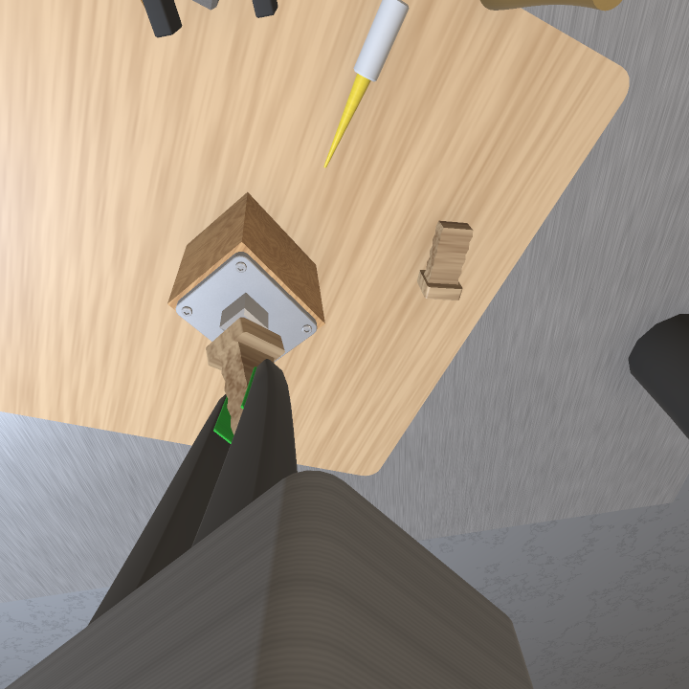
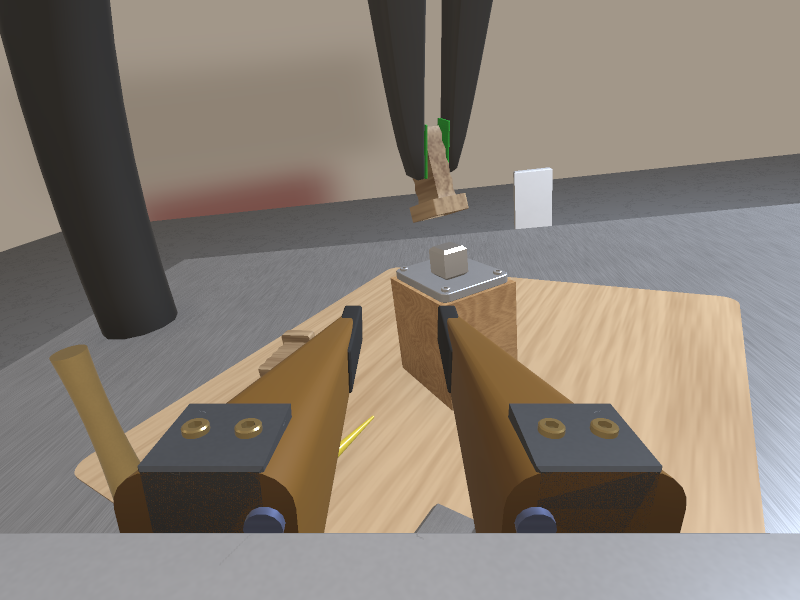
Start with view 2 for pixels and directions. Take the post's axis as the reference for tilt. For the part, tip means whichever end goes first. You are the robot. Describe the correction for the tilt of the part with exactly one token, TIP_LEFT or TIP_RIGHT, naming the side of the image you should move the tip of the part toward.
TIP_LEFT
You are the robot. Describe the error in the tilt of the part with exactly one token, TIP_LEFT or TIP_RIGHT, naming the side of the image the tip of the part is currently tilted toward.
TIP_RIGHT
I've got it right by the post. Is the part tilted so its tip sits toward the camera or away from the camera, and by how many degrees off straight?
Tip toward the camera, 15°
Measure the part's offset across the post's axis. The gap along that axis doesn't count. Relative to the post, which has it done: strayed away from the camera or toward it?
toward
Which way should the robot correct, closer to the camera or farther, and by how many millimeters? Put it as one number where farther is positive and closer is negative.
+7.7 mm
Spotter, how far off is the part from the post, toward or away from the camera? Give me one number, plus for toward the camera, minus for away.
+7.7 mm
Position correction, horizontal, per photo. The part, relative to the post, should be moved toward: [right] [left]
Right
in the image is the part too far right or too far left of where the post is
too far left
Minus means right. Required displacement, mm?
-2.6 mm
